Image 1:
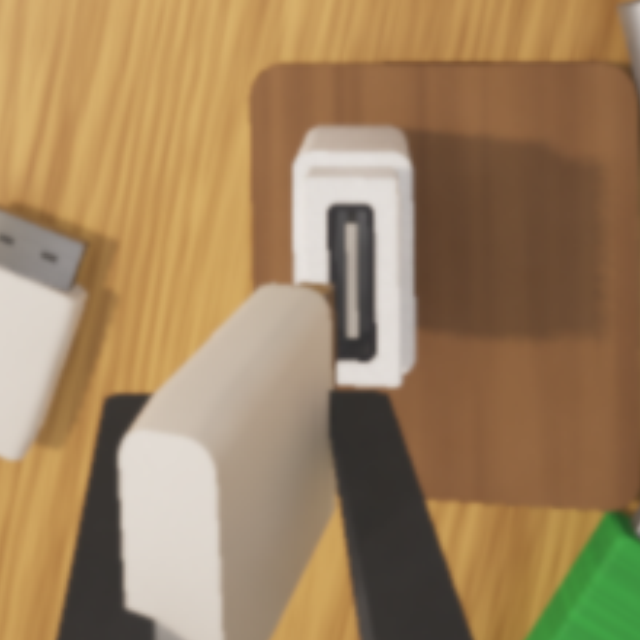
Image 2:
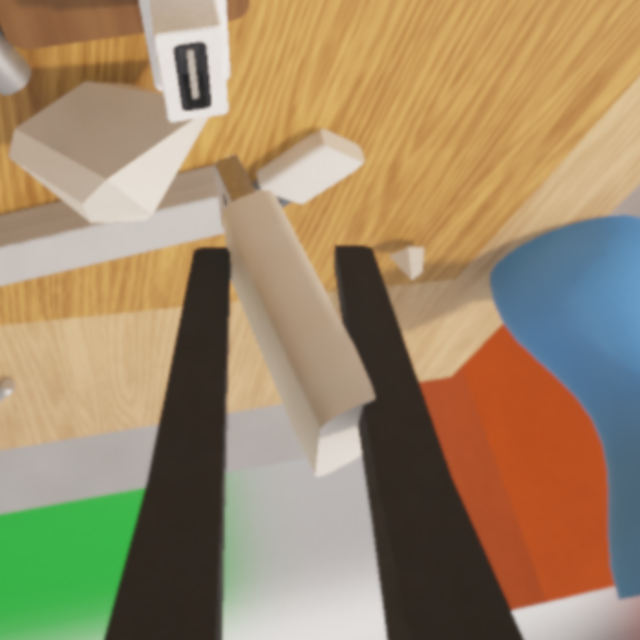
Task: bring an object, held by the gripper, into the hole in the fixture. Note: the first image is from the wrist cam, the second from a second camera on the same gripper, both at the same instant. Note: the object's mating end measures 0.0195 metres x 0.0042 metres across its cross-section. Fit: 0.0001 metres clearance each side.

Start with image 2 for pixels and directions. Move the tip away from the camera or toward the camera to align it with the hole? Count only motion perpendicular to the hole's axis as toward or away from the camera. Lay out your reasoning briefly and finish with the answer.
Image 2: tip at (228, 190), hole at (193, 78)
Image 1: tip at (319, 365), hole at (351, 282)
Let g be the gap along the axis, d the offset away from image 2's camera, and s the offset to the right in image 2
s ≈ 3.1 mm
In image 2 it looks 20.0 mm out along the axis: 0.78 g + 0.62 d - 0.01 s = 20.0
In image 1 it looks 9.5 mm out along the axis: 0.27 g - 0.96 d + 0.12 s = 9.5
Solving: g = 27.2 mm, d = -1.9 mm
=> away

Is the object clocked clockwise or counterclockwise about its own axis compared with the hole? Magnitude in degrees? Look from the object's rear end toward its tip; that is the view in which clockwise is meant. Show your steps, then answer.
Across its tip, its midline runs from (217, 194) to (239, 186)
Matched to the hole, that would run from (217, 194) to (239, 186)
So it's rolled about 0°
=> 0°

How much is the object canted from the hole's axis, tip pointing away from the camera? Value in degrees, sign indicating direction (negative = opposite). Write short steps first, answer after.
If it were straight, the object would be seen about 61° from end-on
It's seen about 58° from end-on
Its rear end leans 61 - 58 = 3° toward the camera, so its tip points away from the camera
=> 3

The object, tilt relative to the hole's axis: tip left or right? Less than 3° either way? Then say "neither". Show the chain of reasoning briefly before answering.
Tip at (228, 190)
30 mm back along its center line: (306, 357)
If it were straight, that would be at (261, 378)
The difference has a component of 48.0 px right
At about 7.03 px/mm, that's 48.0 / 7.03 = 6.8 mm
Its rear end leans asin(6.8 / 30) = 13° that way, so its tip points left
=> left
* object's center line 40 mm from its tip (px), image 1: (177, 571)
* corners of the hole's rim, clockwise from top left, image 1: (334, 210), (367, 210), (369, 354), (336, 353)
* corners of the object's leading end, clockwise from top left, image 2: (213, 161), (236, 152), (242, 216), (221, 224)
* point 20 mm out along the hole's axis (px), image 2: (206, 163)
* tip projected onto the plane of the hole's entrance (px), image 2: (207, 69)
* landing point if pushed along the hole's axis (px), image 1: (329, 296)
